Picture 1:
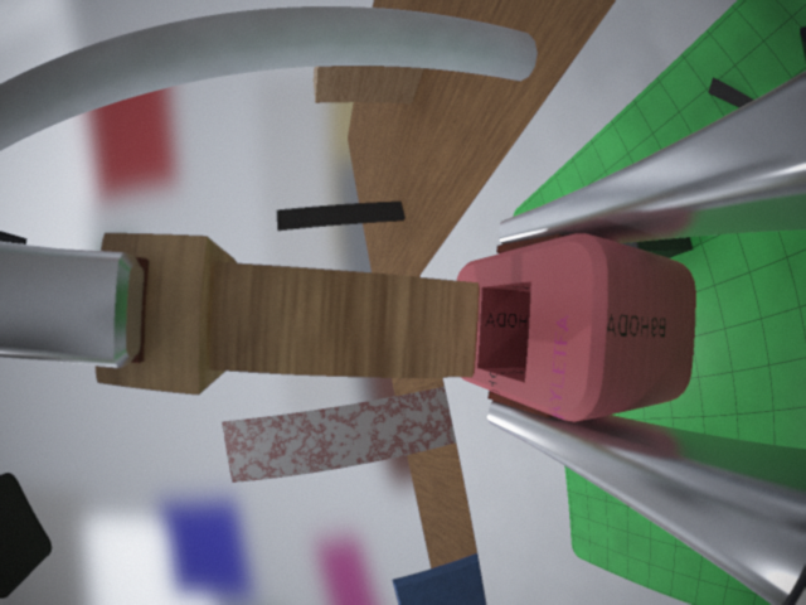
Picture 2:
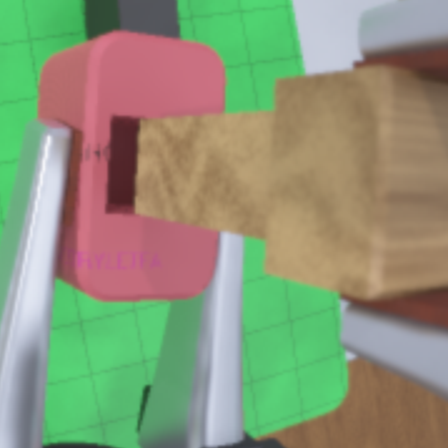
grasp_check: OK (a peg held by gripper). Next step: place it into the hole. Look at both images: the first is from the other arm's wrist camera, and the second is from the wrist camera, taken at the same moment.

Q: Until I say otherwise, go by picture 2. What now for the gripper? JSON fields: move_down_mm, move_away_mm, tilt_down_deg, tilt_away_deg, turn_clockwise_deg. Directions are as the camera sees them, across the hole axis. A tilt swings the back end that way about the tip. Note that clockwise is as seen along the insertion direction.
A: {"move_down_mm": 0.0, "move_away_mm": 0.0, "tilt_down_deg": 0, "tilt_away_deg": 0, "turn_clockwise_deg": 0}

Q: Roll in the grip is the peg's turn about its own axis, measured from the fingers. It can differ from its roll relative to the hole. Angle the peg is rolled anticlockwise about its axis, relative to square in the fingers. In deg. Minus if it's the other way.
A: 0

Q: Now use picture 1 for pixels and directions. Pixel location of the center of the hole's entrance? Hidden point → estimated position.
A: (501, 329)

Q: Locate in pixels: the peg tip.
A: (459, 328)

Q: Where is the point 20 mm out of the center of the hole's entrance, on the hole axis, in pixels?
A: (420, 326)

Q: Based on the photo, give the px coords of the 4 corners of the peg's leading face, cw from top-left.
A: (446, 291), (479, 287), (474, 371), (442, 360)

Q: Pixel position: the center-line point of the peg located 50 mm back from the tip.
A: (217, 314)

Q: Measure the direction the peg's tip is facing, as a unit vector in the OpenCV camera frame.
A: [0.96, 0.06, 0.27]

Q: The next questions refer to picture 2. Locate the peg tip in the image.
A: (176, 168)

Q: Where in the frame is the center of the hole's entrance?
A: (152, 166)

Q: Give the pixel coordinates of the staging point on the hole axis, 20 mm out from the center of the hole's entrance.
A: (198, 170)

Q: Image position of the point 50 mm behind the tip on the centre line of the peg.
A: (342, 179)

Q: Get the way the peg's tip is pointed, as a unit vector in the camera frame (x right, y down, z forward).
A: [-0.43, 0.00, 0.90]

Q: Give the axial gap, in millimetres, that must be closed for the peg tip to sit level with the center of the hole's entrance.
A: 11.0 mm

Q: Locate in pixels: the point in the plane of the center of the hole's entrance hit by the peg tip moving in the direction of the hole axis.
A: (152, 166)

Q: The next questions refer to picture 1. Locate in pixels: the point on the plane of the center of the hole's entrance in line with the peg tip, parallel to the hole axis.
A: (501, 329)
